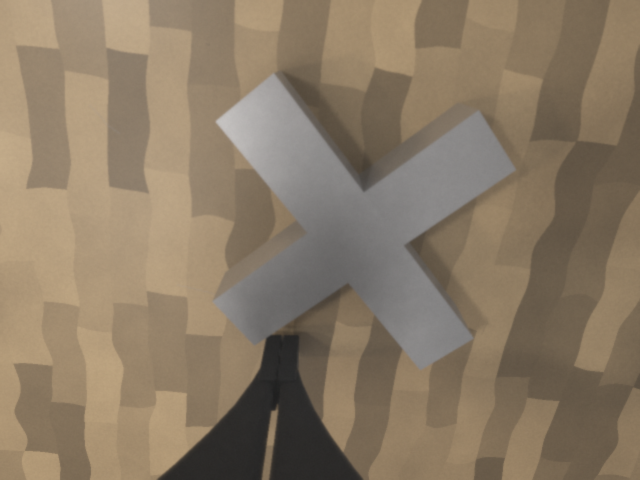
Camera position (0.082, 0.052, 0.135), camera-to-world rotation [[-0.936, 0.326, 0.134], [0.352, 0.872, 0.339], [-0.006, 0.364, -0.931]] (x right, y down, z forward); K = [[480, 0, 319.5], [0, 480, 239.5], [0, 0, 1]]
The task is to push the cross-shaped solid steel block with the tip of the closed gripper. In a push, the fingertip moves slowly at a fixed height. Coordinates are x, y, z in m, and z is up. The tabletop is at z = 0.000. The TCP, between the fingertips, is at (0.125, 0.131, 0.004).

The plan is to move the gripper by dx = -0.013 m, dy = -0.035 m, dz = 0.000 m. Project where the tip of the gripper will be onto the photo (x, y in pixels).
(278, 241)

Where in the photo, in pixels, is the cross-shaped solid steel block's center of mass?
(353, 227)

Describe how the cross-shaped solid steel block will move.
It slides, and turns clockwise by about 30° (seen from above).
